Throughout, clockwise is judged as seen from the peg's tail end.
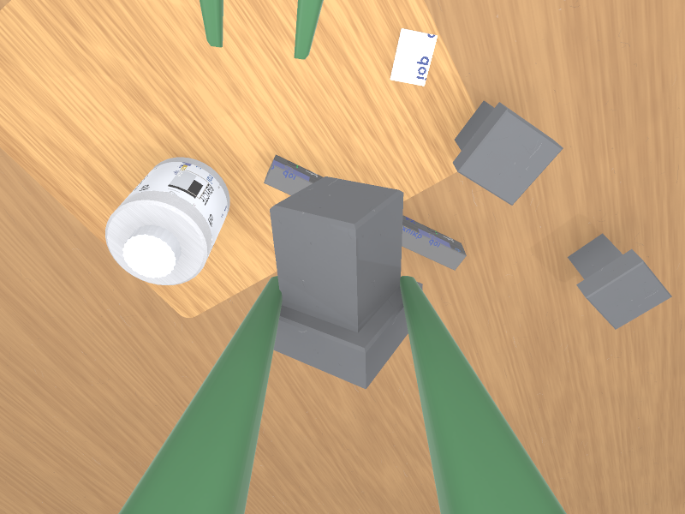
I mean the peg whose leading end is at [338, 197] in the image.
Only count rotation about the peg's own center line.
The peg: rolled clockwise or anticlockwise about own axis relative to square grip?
Anticlockwise
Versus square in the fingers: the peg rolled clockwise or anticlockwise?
Anticlockwise
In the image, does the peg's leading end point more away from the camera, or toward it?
Toward
